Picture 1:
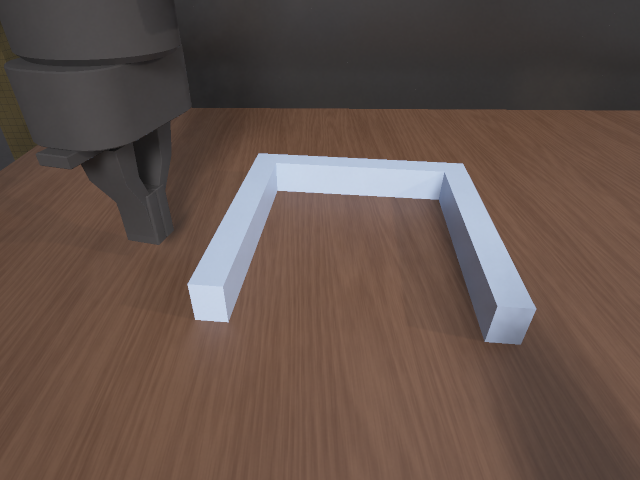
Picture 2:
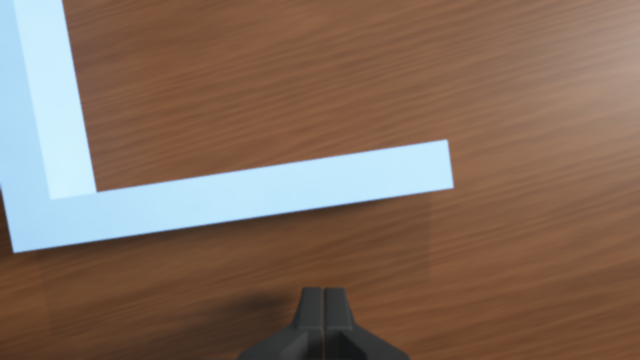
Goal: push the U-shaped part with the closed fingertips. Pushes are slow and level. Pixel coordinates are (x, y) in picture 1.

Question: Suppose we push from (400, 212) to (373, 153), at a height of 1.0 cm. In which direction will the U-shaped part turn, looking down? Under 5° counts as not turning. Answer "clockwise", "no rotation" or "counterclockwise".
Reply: counterclockwise
